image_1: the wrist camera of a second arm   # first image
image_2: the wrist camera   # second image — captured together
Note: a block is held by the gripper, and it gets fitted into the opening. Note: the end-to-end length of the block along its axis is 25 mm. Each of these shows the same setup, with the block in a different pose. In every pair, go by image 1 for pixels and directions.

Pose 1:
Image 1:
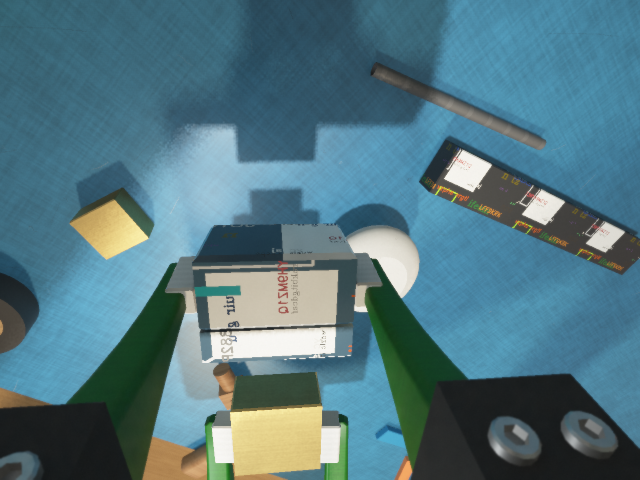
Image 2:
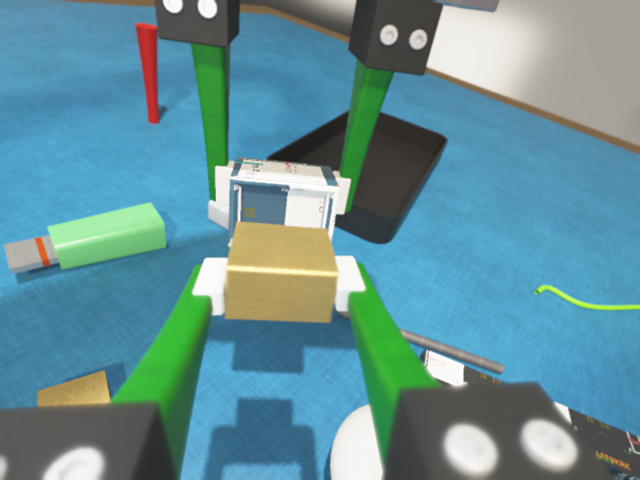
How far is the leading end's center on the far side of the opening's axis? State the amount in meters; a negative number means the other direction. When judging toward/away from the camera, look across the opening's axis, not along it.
0.0005
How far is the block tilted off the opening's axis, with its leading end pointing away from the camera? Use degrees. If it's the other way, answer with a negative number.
0

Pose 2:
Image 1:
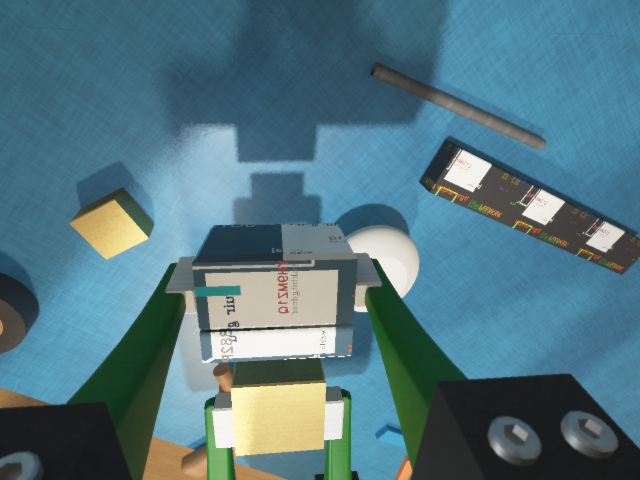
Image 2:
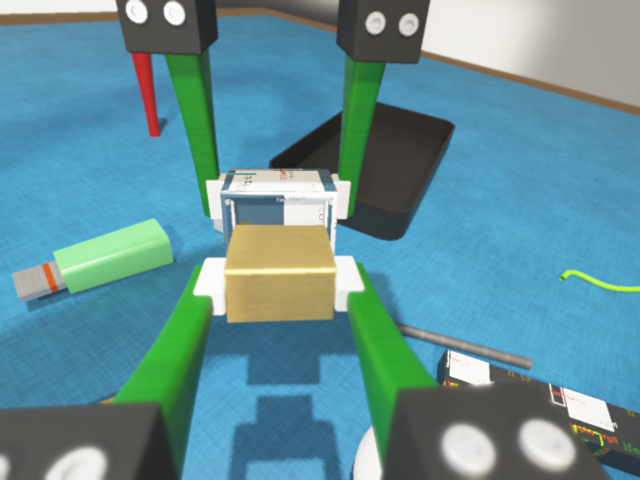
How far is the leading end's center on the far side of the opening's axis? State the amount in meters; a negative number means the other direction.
0.0000
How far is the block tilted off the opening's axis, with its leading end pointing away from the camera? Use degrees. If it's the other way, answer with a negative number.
0
